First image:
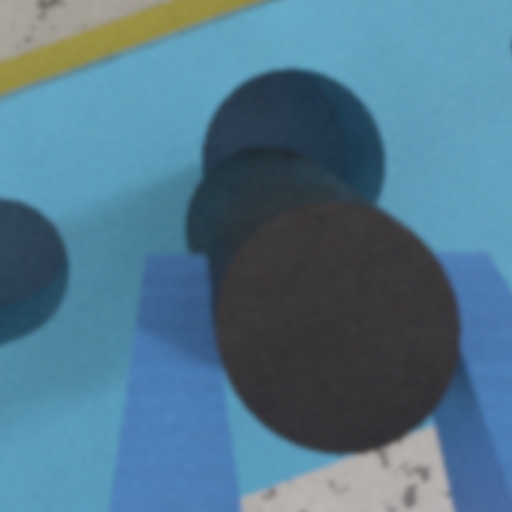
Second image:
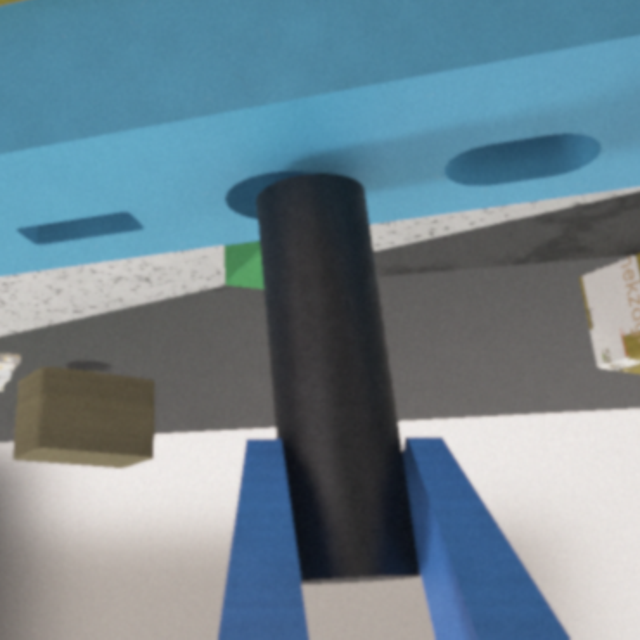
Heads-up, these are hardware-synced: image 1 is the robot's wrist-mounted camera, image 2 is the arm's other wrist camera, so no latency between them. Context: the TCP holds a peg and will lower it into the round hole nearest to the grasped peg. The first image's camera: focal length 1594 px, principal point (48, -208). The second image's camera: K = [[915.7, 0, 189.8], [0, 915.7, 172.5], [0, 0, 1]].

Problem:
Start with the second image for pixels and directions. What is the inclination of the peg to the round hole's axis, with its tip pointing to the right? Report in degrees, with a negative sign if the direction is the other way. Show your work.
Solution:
Tip at (310, 197)
50 mm back along its center line: (347, 519)
If it were straight, that would be at (333, 520)
The difference has a component of 13.3 px to the right
At about 7.19 px/mm, that's 13.3 / 7.19 = 1.8 mm
Its tail end leans asin(1.8 / 50) = 2° that way, so its tip points to the left
Answer: -2

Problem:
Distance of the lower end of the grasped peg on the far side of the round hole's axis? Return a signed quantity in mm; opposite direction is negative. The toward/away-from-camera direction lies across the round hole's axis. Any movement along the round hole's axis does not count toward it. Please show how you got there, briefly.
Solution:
Tip at (310, 197), round hole at (284, 197)
Gap along the axis ≈ 3.3 mm
Pushed straight in, it lands at (309, 179)
Its miss has a component of 16.4 px nearer to the camera
Scale that way ≈ 2.52 px/mm
Offset = 16.4 / 2.52 = 6.5 mm
Answer: -6.5

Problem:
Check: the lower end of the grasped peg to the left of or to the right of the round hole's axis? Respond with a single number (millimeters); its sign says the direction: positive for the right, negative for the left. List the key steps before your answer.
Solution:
Tip at (310, 197), round hole at (284, 197)
Gap along the axis ≈ 3.3 mm
Pushed straight in, it lands at (309, 179)
Its miss has a component of 25.7 px to the right
Scale that way ≈ 5.93 px/mm
Offset = 25.7 / 5.93 = 4.3 mm
Answer: +4.3

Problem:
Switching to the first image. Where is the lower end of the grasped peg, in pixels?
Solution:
(267, 229)

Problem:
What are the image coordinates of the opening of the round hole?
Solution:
(293, 161)

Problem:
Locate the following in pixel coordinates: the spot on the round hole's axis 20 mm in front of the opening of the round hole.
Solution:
(322, 178)

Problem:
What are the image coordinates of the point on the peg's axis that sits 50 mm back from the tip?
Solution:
(324, 308)

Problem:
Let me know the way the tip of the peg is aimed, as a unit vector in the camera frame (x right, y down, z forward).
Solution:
[0.05, 0.15, 0.99]

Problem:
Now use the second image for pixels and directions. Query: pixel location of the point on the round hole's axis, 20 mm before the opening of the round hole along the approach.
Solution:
(290, 308)

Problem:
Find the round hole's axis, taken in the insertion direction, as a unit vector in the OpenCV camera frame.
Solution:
[-0.01, -0.89, 0.45]

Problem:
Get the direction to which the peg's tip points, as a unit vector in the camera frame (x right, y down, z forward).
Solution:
[-0.05, -0.89, 0.45]

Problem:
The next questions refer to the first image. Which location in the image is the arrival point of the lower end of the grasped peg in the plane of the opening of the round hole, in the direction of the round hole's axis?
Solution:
(263, 226)

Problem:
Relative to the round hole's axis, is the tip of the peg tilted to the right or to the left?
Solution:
Right

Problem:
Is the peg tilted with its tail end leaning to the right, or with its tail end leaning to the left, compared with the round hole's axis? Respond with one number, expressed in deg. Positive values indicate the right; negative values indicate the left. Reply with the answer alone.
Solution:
-2
